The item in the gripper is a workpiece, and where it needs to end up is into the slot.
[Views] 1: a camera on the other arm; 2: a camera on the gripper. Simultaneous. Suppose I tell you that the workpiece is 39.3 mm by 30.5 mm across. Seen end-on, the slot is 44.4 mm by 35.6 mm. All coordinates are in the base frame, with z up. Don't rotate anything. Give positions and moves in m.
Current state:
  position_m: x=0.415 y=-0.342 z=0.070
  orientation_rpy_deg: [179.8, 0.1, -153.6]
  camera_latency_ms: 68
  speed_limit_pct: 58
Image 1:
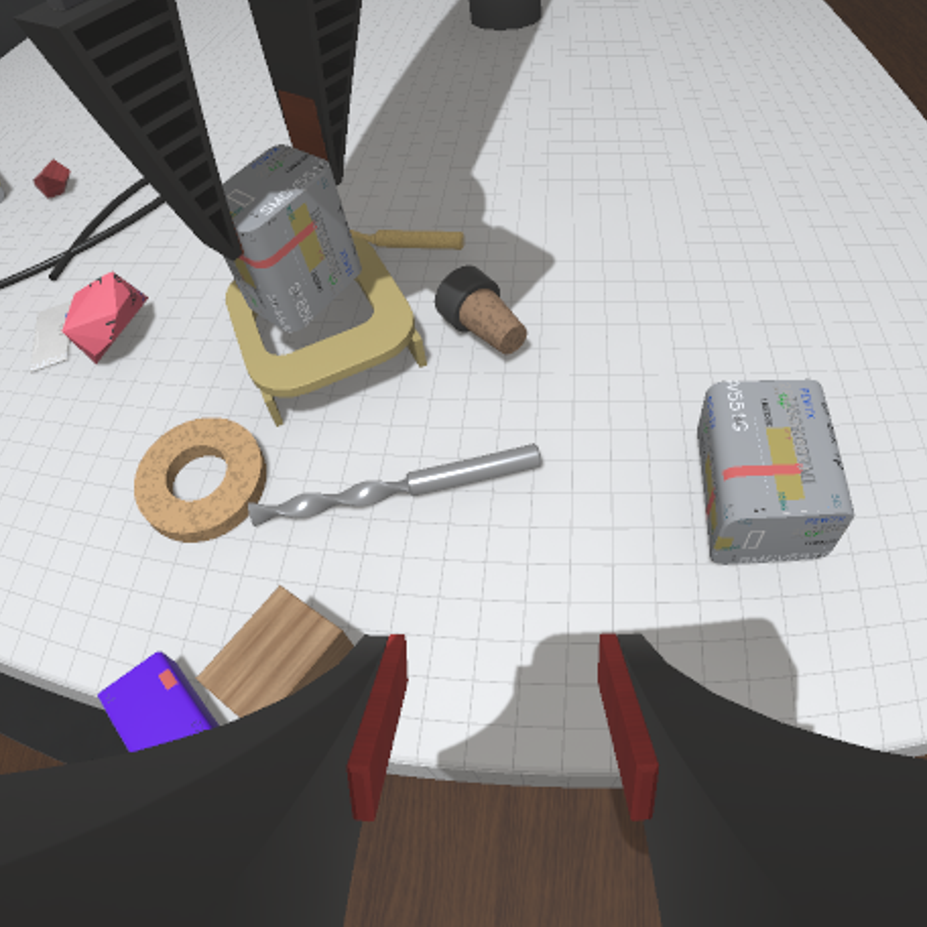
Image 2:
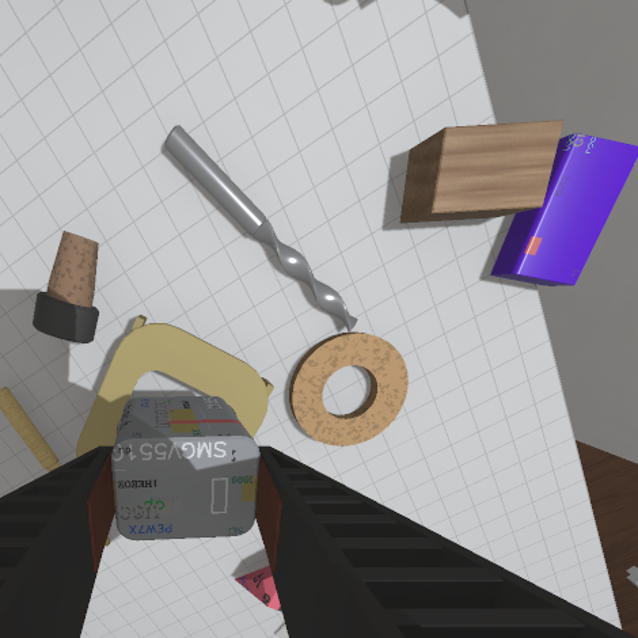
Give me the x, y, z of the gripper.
x=0.415 y=-0.342 z=0.070

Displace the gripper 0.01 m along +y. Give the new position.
x=0.415 y=-0.332 z=0.070
